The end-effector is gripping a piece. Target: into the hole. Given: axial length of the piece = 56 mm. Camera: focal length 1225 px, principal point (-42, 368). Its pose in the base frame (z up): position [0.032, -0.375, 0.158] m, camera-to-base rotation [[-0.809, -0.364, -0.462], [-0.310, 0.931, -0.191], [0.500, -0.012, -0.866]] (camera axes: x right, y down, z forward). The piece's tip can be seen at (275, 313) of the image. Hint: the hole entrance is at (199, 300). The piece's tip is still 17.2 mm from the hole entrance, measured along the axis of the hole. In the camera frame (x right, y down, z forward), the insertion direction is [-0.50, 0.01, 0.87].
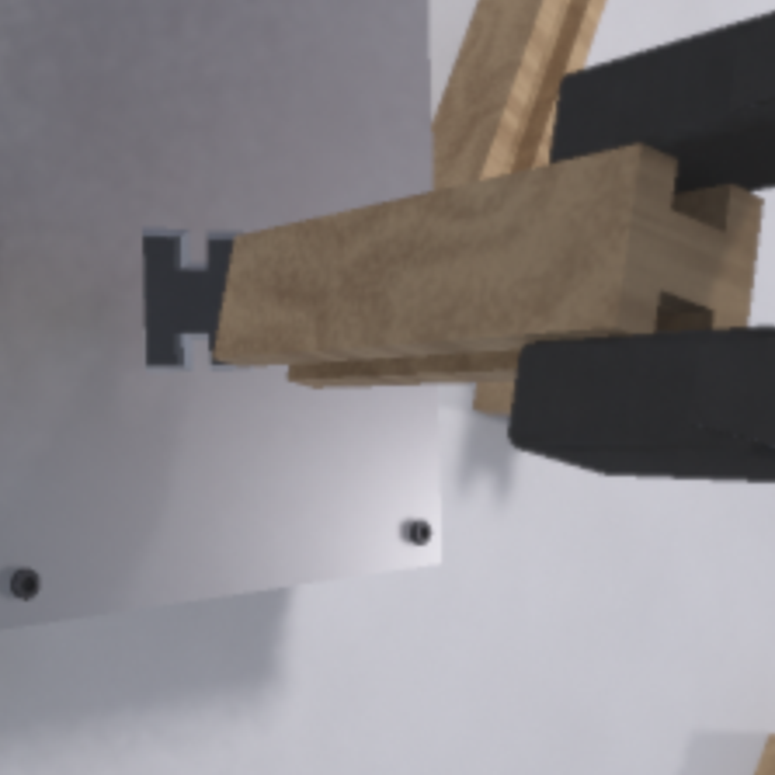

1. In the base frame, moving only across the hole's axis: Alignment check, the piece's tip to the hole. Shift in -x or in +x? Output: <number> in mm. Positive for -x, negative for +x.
1.3
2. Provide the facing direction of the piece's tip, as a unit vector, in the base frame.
[-0.12, -0.02, -0.99]
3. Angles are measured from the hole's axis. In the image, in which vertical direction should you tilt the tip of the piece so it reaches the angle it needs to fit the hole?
Up
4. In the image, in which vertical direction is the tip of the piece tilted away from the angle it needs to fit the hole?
Down
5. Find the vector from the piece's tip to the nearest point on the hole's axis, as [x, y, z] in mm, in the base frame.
[-1.3, -3.4, 0.0]
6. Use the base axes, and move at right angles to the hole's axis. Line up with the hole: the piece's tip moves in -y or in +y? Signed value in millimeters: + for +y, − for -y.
-3.4
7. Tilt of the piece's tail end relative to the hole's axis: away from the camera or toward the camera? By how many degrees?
6° toward
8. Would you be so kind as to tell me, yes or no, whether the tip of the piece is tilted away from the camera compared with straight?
Yes
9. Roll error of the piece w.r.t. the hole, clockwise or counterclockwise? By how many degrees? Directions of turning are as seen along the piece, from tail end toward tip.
15° clockwise
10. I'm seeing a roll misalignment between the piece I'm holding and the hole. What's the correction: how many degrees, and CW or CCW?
15° CCW
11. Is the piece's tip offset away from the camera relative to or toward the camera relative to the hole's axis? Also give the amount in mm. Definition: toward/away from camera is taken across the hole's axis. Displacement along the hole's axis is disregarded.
2.7 mm toward
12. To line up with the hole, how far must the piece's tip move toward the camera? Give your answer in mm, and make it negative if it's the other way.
-2.7
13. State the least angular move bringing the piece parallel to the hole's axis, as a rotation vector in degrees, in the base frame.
[1, -7, 0]
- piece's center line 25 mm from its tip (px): (420, 294)
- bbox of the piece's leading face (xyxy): [213, 239, 333, 385]
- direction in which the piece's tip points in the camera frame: [-0.40, 0.04, 0.92]
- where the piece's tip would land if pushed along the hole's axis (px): (186, 319)
